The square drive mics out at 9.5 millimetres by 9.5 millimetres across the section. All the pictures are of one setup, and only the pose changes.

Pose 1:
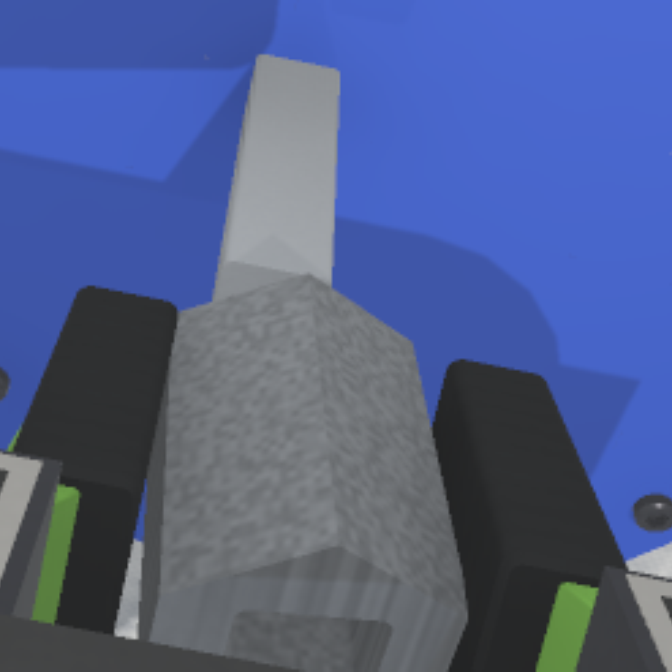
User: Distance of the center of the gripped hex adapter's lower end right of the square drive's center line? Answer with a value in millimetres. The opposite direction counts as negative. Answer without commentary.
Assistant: 2

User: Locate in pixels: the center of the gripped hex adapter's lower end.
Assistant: (280, 378)

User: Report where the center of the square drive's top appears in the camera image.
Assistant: (267, 311)

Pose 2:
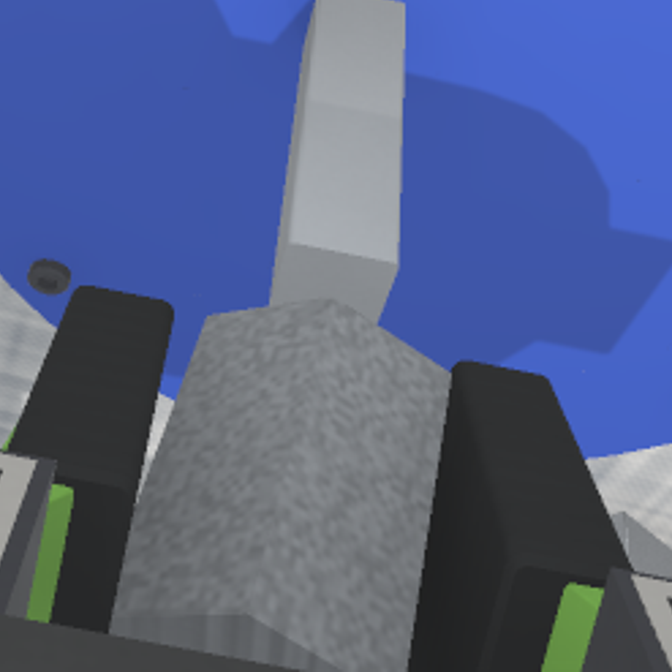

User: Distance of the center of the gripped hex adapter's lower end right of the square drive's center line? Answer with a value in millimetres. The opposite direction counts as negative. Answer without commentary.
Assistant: 0

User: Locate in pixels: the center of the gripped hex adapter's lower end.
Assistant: (322, 385)

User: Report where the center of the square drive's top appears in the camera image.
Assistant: (332, 288)

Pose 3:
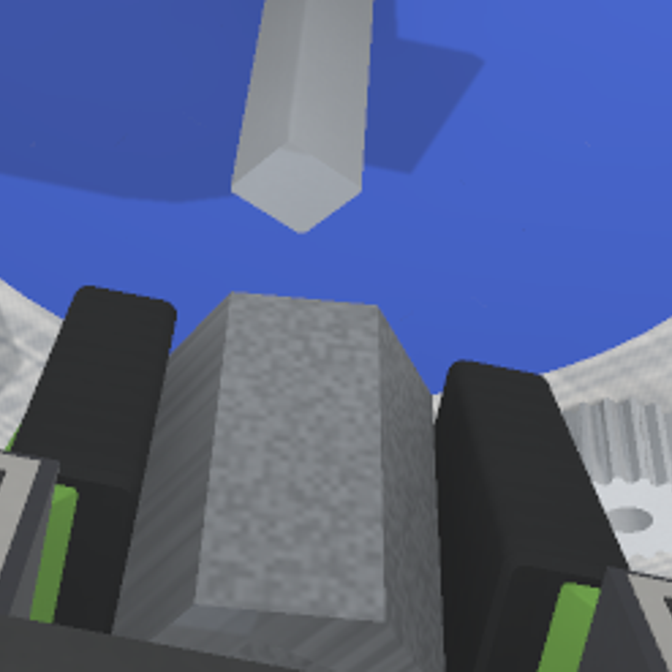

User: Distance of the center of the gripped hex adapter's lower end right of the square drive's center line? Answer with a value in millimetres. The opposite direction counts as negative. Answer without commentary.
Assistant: 2

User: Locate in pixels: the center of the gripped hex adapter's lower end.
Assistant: (293, 379)

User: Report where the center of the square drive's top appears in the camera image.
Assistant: (295, 189)

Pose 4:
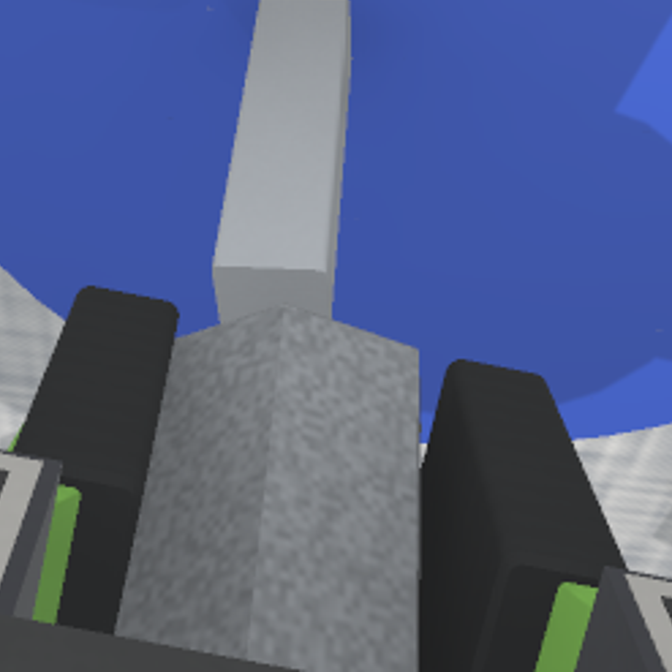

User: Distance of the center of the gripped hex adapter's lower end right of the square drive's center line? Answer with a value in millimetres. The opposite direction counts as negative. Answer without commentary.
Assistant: 3

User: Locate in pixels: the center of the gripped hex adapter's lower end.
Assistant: (297, 381)

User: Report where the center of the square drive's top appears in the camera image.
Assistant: (272, 303)
